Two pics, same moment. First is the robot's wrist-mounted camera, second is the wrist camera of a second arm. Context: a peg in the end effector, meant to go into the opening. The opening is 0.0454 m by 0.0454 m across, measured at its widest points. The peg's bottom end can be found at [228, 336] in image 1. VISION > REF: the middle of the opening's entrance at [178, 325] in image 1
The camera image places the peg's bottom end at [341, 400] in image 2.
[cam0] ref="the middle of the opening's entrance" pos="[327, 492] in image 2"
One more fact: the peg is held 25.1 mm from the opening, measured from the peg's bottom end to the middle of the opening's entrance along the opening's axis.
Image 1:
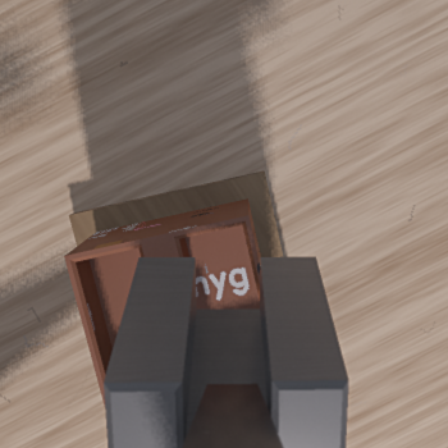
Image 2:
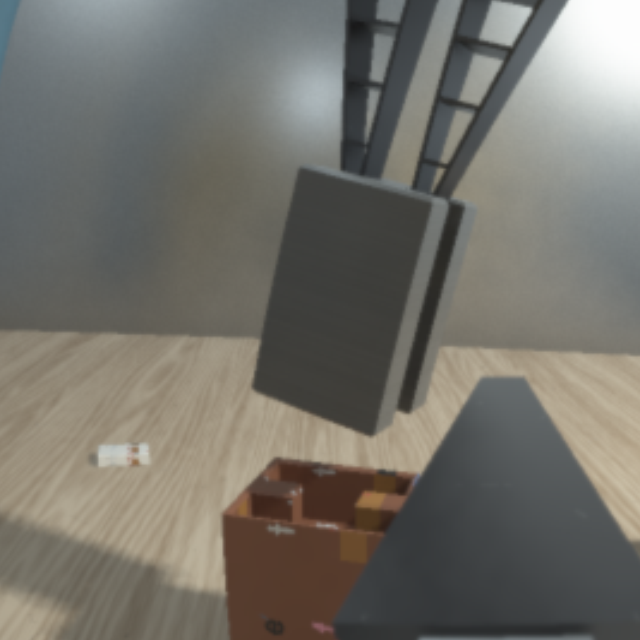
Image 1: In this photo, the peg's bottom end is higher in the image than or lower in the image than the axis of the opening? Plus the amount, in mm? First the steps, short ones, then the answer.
Leading end at [228, 336], opening at [178, 325]
Gap along the axis ≈ 25.1 mm
Pushed straight in, it lands at [230, 315]
Its miss has a component of 10.2 px toward the top of the picture
Scale that way ≈ 3.64 px/mm
Offset = 10.2 / 3.64 = 2.8 mm
Final answer: higher, 2.8 mm
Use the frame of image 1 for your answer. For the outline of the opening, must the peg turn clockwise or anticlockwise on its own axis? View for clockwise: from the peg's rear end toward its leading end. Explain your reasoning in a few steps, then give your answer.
Across its leading end, its midline runs from [147, 336] to [308, 335]
Matched to the opening, that would run from [150, 352] to [306, 319]
So it's rolled about 13° clockwise
Final answer: anticlockwise
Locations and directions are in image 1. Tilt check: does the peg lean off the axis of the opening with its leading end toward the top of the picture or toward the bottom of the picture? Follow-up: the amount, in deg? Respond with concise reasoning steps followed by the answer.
Leading end at [228, 336]
20 mm back along its center line: [228, 371]
If it were straight, that would be at [227, 356]
The difference has a component of 15.9 px toward the bottom of the picture
At about 4.36 px/mm, that's 15.9 / 4.36 = 3.6 mm
Its rear end leans asin(3.6 / 20) = 10° that way, so its leading end points toward the top of the picture
Final answer: up, 10 degrees
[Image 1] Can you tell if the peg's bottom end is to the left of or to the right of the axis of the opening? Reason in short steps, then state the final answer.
Leading end at [228, 336], opening at [178, 325]
Gap along the axis ≈ 25.1 mm
Pushed straight in, it lands at [230, 315]
Its miss has a component of 51.6 px to the right
Scale that way ≈ 3.73 px/mm
Offset = 51.6 / 3.73 = 13.8 mm
Final answer: right
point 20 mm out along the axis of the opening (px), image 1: [173, 343]
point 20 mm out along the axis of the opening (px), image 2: [328, 429]
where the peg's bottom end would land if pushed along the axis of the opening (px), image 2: [339, 476]
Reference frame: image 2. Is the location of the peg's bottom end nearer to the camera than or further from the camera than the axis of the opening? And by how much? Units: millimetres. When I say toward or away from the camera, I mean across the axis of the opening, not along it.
further, 13.7 mm
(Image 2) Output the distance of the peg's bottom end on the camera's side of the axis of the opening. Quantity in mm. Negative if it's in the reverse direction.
-13.7
